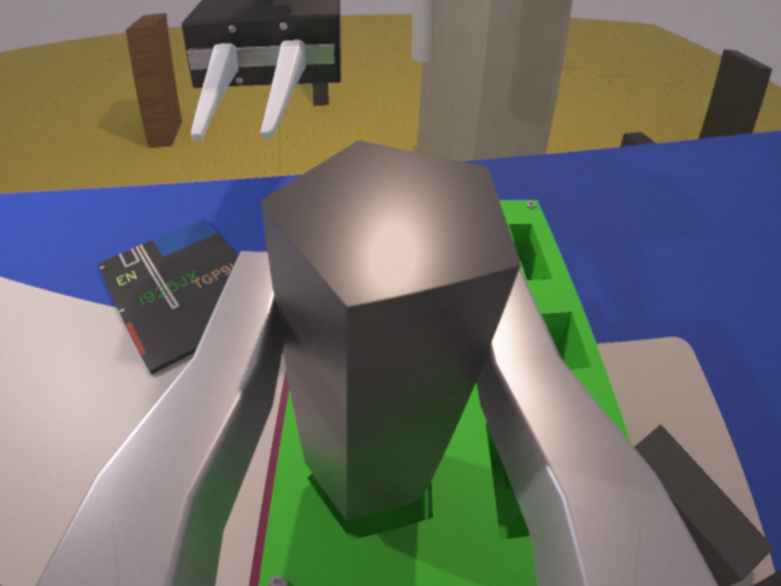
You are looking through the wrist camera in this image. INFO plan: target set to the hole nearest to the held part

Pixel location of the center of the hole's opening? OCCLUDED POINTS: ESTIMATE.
[375, 482]
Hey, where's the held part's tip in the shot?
[368, 466]
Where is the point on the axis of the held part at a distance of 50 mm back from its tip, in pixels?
[377, 391]
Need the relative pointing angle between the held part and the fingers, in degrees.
87 degrees
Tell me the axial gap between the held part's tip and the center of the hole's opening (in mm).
8 mm
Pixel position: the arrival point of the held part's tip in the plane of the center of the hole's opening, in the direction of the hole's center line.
[368, 474]
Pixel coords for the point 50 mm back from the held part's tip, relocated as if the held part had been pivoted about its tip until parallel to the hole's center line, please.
[370, 384]
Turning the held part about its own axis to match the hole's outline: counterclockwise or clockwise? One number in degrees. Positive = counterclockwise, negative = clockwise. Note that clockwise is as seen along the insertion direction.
-1
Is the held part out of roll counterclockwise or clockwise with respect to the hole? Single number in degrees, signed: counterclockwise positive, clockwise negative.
1
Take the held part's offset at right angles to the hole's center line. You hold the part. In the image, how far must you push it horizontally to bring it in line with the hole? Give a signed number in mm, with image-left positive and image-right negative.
-2 mm
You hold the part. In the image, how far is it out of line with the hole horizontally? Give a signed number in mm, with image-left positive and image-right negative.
+2 mm
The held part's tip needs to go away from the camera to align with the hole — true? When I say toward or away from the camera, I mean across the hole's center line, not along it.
no
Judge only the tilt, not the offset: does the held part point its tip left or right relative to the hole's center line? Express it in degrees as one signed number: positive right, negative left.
-2
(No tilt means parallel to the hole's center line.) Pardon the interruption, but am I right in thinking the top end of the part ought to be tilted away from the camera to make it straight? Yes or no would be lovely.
Yes
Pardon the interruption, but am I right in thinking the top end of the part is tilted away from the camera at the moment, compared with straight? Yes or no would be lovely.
No
